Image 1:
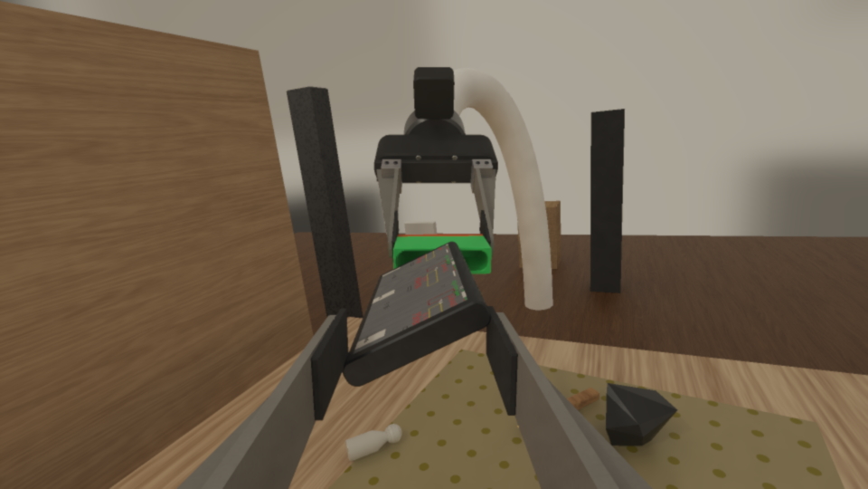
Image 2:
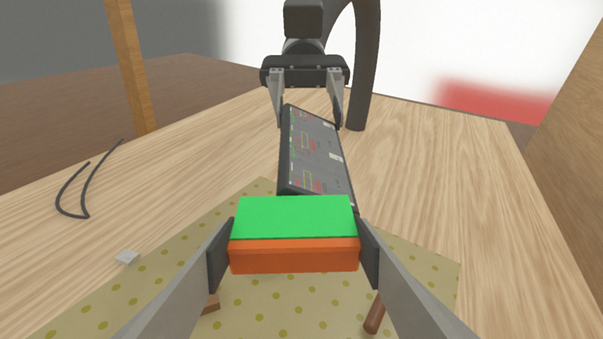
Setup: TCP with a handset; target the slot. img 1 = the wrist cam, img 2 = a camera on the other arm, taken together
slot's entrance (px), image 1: [442, 261]
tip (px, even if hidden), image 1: [419, 265]
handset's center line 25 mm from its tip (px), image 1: [418, 275]
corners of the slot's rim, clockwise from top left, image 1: [396, 251], [488, 250], [487, 270], [397, 271]
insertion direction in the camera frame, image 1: [-0.04, -0.25, 0.97]
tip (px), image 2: [319, 206]
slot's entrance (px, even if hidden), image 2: [294, 207]
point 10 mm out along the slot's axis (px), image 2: [294, 196]
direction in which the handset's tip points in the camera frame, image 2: [0.04, 0.60, -0.80]
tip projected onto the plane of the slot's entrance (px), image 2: [320, 208]
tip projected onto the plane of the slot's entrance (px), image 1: [419, 264]
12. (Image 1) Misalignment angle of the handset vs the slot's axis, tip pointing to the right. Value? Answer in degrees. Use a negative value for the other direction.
-1
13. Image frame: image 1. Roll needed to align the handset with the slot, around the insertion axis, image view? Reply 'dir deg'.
cw 26
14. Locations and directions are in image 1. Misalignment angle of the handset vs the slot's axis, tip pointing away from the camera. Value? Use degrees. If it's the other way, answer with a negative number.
4
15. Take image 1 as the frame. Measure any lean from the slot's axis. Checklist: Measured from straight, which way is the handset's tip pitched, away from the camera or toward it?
The tip is pitched 4° away from the camera.
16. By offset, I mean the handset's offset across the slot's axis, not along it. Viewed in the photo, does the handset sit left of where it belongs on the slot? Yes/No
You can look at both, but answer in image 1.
Yes
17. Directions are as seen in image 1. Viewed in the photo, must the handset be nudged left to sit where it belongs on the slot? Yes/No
No
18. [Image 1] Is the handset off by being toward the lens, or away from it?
Away from the lens, 1.2 mm.
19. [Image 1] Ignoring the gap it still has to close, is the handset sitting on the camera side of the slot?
No
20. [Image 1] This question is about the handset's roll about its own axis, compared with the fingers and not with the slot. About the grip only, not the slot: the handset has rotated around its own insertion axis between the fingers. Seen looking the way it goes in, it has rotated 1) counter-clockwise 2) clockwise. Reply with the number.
1
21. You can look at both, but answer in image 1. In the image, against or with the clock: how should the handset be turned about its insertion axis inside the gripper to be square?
with the clock
